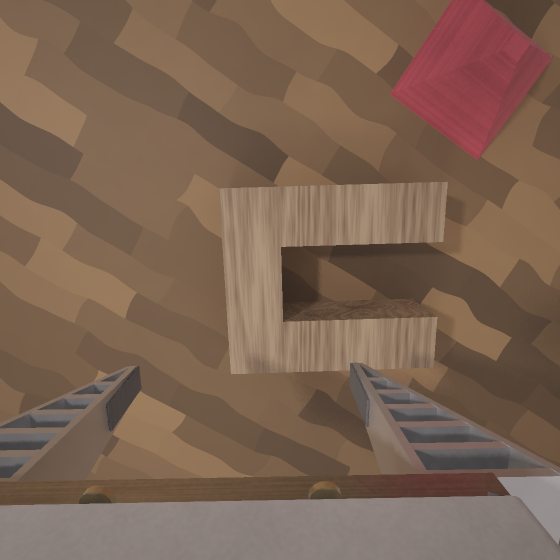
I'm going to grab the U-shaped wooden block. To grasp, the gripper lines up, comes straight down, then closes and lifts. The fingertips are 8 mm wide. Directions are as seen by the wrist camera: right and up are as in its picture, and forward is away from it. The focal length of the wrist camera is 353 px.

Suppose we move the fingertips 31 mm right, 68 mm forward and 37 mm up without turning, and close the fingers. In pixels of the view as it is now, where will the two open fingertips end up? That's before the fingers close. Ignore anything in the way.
(253, 268) and (383, 266)

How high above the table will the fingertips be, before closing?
7 mm

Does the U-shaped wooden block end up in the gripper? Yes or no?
No

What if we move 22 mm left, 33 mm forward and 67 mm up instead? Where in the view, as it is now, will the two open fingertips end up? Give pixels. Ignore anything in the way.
(119, 191) and (281, 189)

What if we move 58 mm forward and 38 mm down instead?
(188, 424) and (325, 422)
